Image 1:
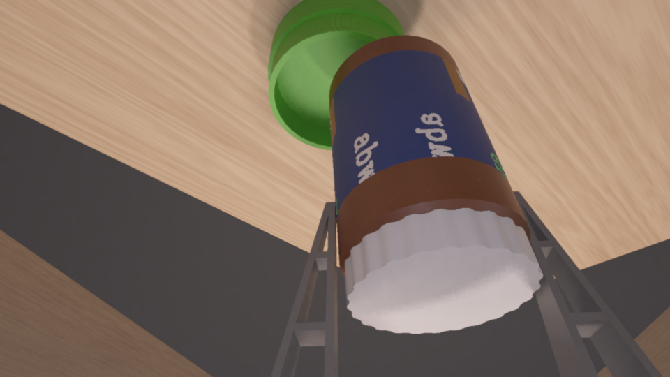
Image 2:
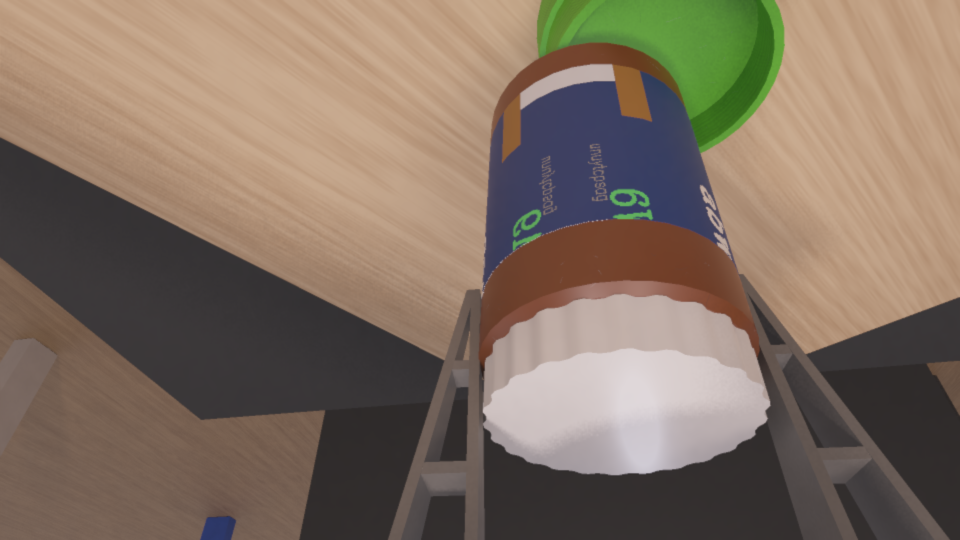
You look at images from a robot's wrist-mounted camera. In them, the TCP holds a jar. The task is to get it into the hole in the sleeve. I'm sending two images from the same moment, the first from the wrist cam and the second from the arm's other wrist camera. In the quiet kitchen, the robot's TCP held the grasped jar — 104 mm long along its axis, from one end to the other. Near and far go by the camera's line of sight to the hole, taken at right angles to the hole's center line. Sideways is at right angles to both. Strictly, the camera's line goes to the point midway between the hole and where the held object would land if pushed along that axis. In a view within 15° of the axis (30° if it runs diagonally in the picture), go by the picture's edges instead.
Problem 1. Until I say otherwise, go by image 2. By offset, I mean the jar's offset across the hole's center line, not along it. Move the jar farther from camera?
No
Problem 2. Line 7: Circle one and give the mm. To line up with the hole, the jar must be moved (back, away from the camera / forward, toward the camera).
Forward, toward the camera, 0.7 mm
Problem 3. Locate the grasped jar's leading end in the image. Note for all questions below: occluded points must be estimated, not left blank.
(585, 128)
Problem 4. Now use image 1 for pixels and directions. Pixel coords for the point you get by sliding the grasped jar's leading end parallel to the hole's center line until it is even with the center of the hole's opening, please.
(390, 80)
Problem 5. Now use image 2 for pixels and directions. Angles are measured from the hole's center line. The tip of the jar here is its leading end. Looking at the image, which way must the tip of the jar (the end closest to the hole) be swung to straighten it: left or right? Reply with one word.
left
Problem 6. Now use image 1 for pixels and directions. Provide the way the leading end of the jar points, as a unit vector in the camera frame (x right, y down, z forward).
[-0.05, -0.76, 0.65]
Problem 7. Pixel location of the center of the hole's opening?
(340, 99)
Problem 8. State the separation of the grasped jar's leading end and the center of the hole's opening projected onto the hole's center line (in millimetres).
11.5
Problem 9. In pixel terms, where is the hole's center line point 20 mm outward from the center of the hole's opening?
(341, 124)
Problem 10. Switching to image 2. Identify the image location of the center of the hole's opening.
(662, 78)
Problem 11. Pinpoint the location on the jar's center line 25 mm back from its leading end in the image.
(591, 178)
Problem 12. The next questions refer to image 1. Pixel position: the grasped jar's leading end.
(393, 94)
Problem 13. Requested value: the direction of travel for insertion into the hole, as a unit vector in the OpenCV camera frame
[-0.01, -0.76, 0.65]
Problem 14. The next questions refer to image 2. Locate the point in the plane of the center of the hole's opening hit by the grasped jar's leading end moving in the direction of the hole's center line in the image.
(581, 108)
